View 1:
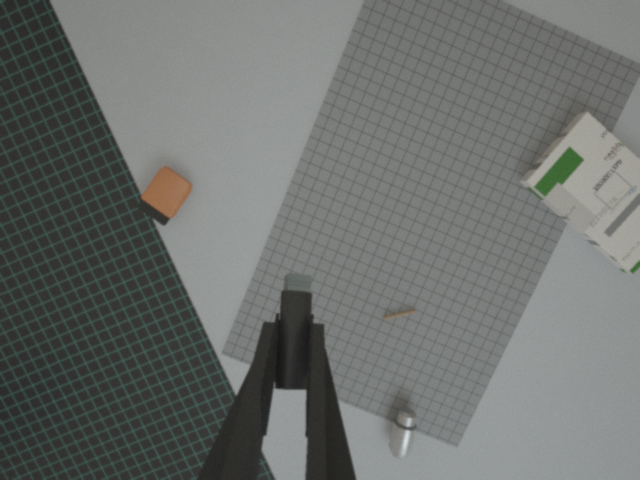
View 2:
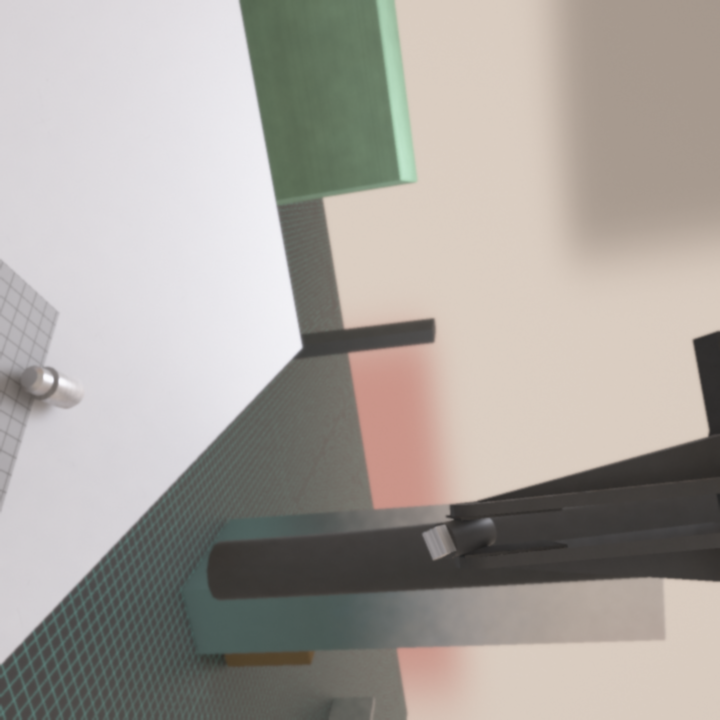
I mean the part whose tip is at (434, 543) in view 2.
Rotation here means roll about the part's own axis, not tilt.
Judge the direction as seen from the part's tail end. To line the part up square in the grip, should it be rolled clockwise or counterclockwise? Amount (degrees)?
counterclockwise, 21°

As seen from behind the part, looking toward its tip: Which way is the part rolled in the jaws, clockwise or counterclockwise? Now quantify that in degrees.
clockwise, 21°

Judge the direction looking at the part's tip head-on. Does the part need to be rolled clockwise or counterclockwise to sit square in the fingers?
clockwise

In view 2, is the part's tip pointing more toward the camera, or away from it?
toward

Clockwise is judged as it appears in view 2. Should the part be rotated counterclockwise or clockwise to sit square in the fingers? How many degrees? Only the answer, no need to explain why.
clockwise, 21°
